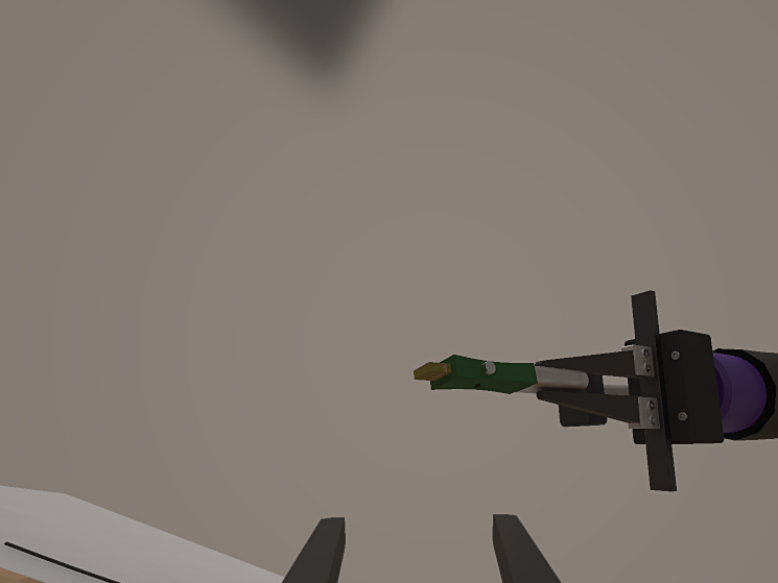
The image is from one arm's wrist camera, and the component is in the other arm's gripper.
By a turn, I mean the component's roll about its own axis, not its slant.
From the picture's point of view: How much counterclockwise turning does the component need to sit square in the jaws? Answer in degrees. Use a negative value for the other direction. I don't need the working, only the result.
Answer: -10
